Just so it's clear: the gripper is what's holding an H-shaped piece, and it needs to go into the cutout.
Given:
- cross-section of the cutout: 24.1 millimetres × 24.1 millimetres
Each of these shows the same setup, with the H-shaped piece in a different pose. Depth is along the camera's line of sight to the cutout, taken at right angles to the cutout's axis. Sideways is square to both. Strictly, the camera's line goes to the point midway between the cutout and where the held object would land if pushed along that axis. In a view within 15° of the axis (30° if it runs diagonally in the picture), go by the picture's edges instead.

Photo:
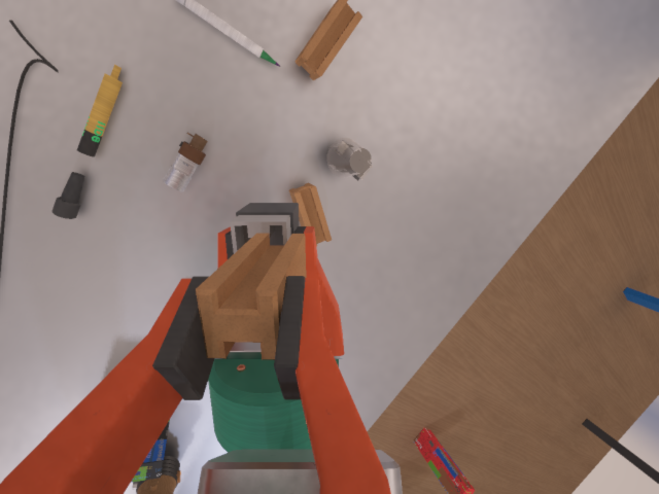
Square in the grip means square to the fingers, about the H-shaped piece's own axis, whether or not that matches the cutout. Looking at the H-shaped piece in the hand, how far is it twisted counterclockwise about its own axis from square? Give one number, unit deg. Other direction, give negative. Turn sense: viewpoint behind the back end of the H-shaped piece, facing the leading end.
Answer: 0.0
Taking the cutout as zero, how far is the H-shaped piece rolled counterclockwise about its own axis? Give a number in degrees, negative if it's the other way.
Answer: 0.0
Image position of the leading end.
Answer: (282, 255)

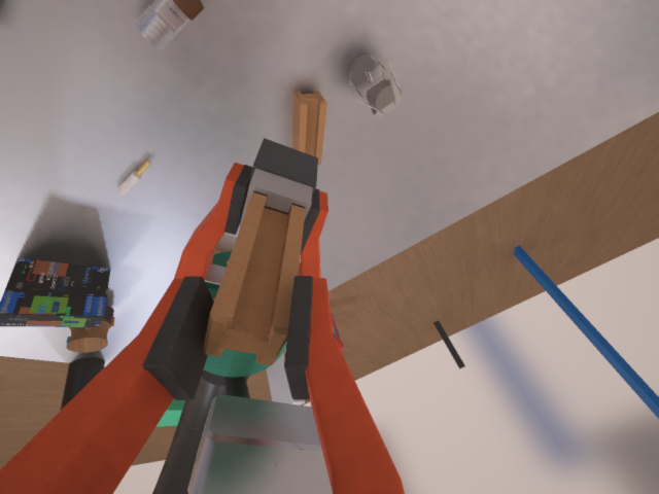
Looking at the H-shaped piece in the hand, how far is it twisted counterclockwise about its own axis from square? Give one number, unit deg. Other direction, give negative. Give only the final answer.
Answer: -21.8
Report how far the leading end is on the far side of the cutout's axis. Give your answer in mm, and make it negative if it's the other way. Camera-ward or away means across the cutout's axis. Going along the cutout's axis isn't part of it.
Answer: -0.1
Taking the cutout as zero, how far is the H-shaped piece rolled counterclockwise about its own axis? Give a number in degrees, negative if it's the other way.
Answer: 0.0
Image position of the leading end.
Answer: (273, 218)

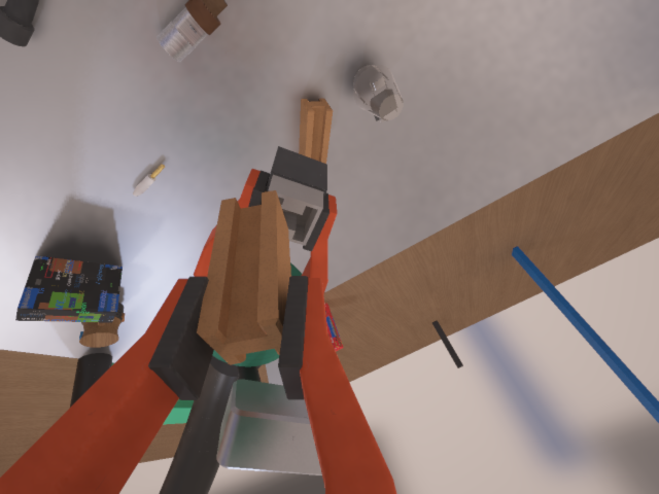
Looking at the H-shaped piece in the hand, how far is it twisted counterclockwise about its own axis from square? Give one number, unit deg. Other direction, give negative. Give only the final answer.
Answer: 6.7
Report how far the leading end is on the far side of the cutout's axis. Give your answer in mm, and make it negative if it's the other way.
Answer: -8.7
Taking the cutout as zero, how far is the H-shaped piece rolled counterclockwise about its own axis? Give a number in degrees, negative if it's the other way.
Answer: 29.1
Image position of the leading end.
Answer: (257, 214)

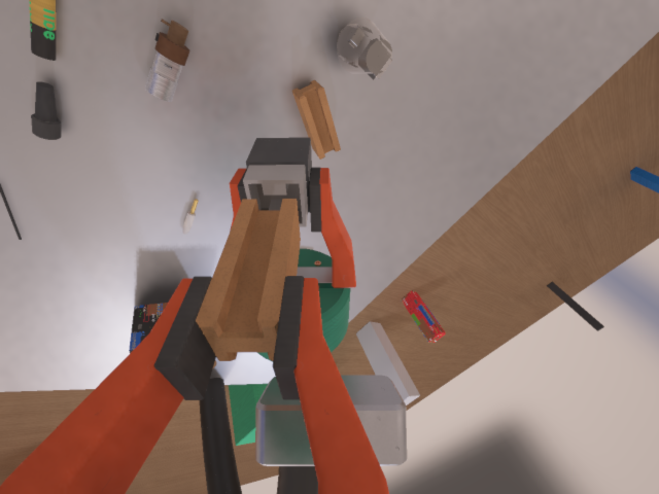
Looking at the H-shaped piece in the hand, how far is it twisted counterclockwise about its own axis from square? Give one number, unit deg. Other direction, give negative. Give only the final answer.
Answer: 0.0
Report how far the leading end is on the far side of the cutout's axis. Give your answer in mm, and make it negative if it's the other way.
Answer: 0.0
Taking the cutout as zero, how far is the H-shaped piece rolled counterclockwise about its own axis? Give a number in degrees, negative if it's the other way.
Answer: 0.0
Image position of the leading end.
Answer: (273, 218)

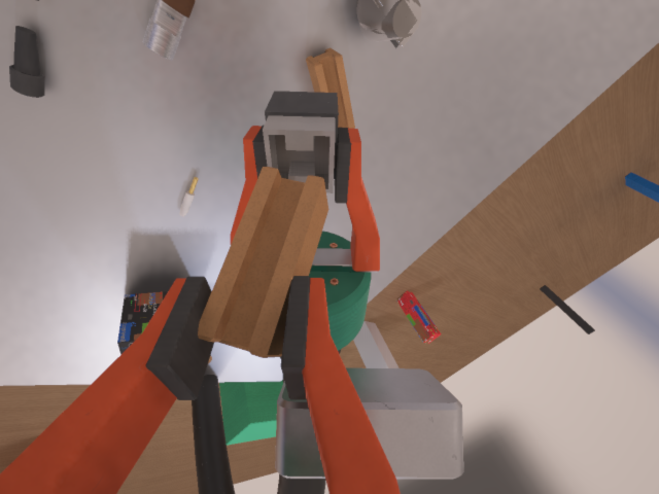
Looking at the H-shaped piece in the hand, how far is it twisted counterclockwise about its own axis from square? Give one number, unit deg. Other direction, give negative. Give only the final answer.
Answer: 3.9
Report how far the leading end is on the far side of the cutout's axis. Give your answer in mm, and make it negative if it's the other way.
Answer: 5.0
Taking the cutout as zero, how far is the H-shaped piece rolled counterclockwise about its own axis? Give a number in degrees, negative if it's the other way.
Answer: 1.8
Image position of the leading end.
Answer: (299, 187)

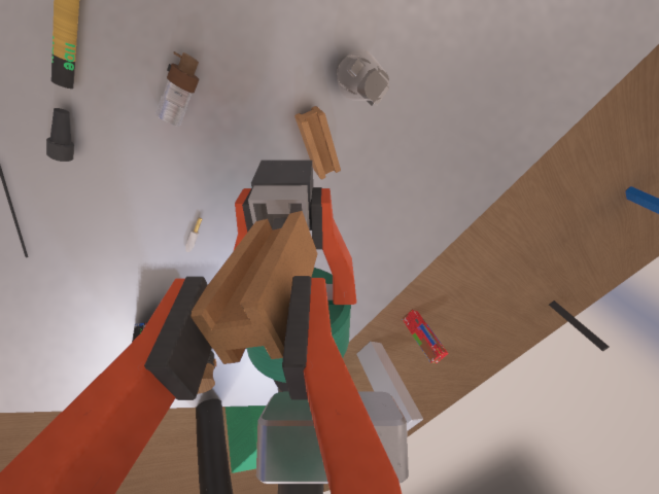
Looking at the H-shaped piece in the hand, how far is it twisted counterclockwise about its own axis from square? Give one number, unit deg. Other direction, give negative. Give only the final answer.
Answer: 16.2
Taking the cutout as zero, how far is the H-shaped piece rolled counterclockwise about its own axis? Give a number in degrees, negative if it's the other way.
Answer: 16.7
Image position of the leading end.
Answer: (287, 236)

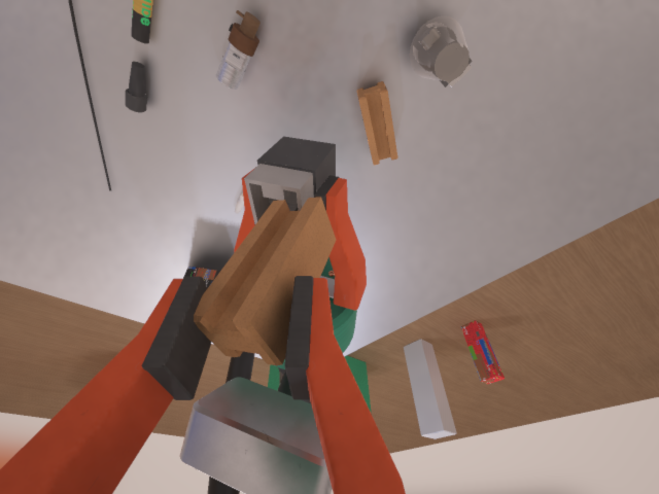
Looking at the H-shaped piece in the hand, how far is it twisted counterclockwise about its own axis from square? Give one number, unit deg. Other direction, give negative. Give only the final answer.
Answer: 16.6
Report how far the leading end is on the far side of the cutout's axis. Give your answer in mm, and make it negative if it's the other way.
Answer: -9.4
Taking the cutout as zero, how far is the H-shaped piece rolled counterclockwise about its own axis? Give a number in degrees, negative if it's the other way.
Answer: 16.2
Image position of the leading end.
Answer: (306, 218)

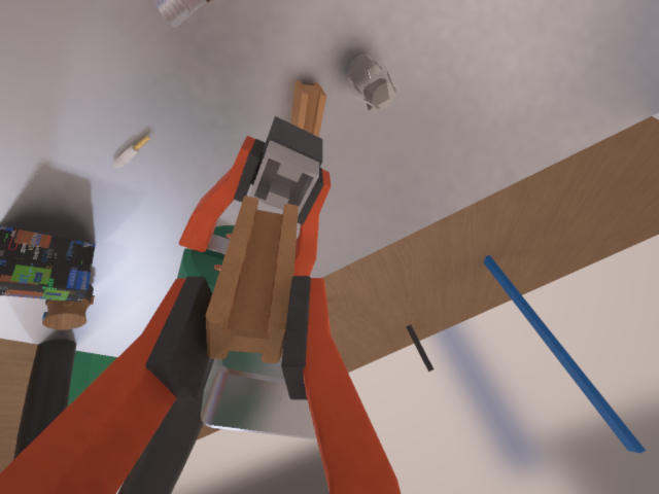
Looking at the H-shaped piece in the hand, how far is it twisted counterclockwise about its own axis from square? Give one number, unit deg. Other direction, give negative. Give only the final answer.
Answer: -14.9
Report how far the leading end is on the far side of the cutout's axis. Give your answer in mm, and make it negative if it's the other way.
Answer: 5.4
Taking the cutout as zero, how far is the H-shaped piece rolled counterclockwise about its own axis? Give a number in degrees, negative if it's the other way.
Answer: 12.1
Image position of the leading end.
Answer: (269, 220)
